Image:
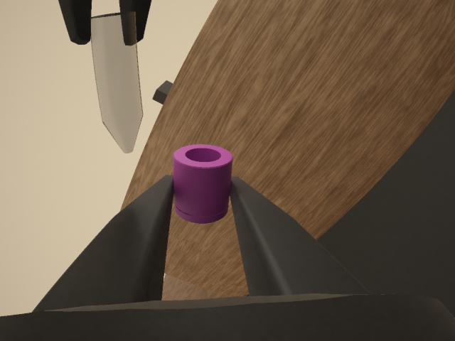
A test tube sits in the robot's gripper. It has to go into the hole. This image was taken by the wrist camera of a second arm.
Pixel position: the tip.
[128, 151]
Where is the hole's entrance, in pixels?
[203, 154]
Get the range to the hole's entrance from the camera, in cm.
10.9 cm
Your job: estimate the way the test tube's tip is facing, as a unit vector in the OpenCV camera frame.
[-0.02, 0.84, 0.54]
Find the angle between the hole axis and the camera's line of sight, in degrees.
67°
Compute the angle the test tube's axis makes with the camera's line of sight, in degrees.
64°
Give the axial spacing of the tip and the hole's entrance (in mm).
7 mm
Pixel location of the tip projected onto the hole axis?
[203, 139]
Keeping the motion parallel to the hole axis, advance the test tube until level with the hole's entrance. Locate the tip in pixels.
[129, 168]
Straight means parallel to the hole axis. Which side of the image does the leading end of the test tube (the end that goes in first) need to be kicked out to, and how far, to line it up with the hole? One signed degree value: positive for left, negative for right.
4°
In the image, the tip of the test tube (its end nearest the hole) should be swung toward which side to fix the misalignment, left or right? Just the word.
left
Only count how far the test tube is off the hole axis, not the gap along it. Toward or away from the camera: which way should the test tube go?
Away from the camera
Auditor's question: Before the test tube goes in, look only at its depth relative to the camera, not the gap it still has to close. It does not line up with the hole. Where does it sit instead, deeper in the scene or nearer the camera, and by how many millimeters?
Nearer the camera, 11 mm
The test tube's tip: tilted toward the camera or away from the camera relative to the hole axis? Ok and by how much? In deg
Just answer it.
away, 5°
